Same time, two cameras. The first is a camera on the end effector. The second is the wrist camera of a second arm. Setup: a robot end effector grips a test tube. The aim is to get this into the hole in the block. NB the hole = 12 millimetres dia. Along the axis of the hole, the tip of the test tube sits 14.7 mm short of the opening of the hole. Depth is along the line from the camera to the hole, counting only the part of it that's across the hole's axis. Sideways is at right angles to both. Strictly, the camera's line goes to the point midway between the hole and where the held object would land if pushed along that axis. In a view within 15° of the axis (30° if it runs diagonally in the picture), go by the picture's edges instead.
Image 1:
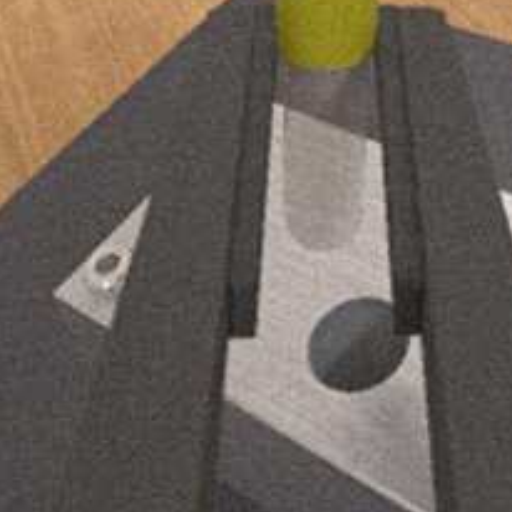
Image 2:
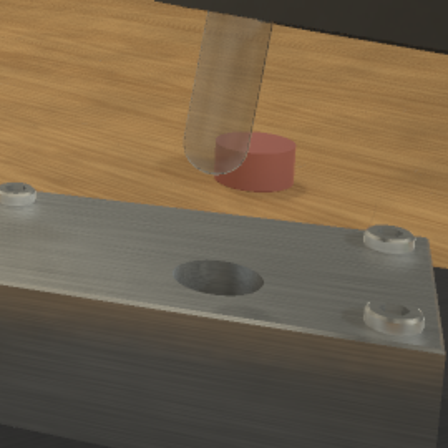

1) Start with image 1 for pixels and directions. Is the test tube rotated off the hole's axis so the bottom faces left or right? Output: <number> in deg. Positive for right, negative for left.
-15
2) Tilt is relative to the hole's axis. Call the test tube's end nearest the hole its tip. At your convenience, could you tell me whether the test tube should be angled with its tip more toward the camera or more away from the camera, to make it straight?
Away
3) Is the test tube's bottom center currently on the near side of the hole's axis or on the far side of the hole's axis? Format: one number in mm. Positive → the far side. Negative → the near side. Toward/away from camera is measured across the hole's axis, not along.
2.1
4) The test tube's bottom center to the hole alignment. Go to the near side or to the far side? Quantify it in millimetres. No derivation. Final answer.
2.1 mm to the near side
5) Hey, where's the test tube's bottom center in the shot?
(322, 240)
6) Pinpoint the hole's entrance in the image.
(358, 342)
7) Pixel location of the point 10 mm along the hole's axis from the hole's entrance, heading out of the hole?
(338, 283)
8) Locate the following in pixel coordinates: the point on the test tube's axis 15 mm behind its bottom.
(324, 124)
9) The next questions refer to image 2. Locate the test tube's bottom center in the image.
(209, 173)
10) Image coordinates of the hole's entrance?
(217, 277)
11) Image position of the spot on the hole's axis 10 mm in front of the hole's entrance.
(220, 209)
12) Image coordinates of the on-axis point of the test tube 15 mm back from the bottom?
(230, 66)
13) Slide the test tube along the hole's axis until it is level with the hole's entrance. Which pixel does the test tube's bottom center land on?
(205, 272)
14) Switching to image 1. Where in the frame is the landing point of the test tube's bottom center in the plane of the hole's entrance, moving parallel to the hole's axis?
(351, 329)
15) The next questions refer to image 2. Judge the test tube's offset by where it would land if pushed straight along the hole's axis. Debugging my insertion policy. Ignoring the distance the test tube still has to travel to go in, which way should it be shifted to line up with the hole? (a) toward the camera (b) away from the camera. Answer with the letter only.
a
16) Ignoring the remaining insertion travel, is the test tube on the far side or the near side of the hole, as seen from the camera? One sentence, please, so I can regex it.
It is on the far side.
